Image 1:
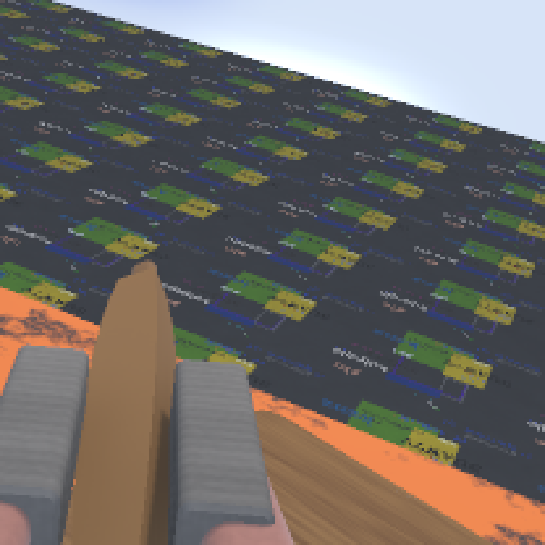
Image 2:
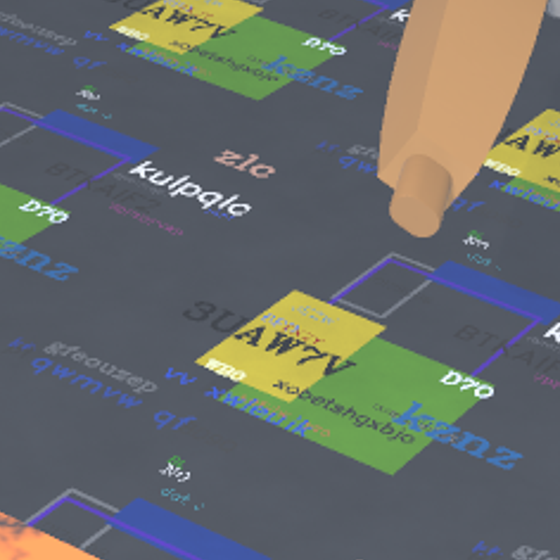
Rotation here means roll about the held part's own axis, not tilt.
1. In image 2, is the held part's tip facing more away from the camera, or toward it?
Toward

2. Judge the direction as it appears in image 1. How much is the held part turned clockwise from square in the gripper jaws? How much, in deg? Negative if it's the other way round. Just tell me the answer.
-25.4
